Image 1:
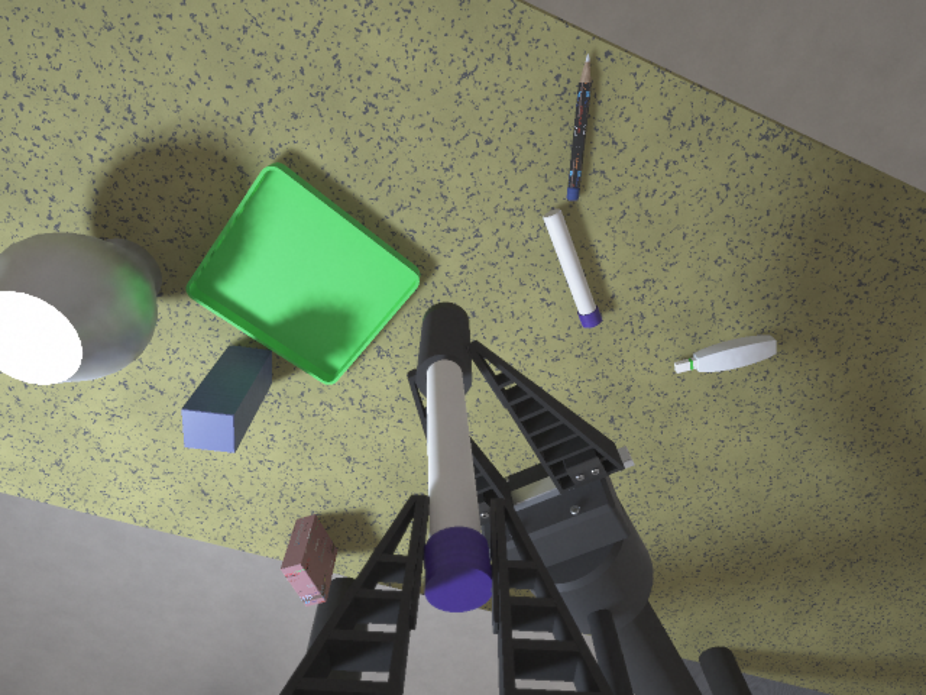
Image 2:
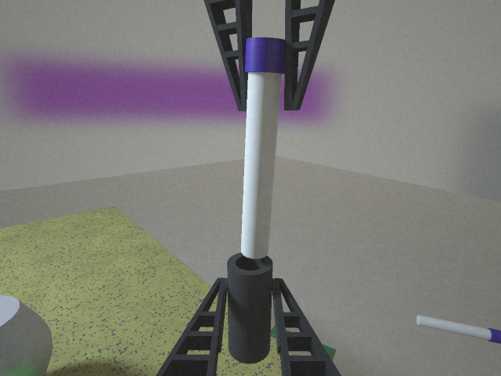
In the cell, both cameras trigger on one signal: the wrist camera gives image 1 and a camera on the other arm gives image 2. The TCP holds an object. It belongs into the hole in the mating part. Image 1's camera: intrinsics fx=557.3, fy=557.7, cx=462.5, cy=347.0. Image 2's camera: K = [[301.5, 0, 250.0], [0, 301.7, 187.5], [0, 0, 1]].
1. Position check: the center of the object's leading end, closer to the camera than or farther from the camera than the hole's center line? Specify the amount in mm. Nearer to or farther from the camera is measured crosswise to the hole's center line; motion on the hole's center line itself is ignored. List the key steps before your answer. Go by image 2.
Image 2: tip at (254, 252), hole at (250, 262)
Image 1: tip at (444, 373), hole at (444, 379)
Let g be the gap along the axis, d the offset away from image 2's camera, and s the offset to the right in image 2
s ≈ 2.3 mm
In image 2 it looks 4.9 mm out along the axis: 0.87 g + 0.5 d = 4.9
In image 1 it looks -2.2 mm out along the axis: 0.52 g - 0.74 d - 0.43 s = -2.2
Solving: g = 3.3 mm, d = 4.0 mm
So: 4.0 mm farther

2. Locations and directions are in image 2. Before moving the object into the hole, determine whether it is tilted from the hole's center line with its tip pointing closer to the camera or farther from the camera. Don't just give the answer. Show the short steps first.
If it were straight, the object would be seen about 62° from end-on
It's seen about 59° from end-on
Its tail end leans 62 - 59 = 3° closer to the camera, so its tip points farther from the camera
So: farther

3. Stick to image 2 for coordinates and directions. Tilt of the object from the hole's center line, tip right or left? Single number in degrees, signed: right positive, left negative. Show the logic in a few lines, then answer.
Tip at (254, 252)
50 mm back along its center line: (260, 158)
If it were straight, that would be at (255, 157)
The difference has a component of 4.0 px right
At about 2.13 px/mm, that's 4.0 / 2.13 = 1.9 mm
Its tail end leans asin(1.9 / 50) = 2° that way, so its tip points left
So: -2

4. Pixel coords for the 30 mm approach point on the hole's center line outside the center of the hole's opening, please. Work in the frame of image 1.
(442, 422)

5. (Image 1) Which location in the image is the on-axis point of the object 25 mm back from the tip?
(446, 410)

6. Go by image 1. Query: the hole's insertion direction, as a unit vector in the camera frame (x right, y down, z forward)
[-0.01, -0.47, 0.88]

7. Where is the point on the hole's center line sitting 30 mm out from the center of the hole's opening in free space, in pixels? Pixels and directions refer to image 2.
(250, 206)

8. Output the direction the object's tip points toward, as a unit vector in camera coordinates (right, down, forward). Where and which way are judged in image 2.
[-0.05, 0.95, 0.32]

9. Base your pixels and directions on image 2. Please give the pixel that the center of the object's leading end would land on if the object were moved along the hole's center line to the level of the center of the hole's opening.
(254, 258)

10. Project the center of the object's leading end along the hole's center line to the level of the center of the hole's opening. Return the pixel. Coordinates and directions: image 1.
(444, 369)
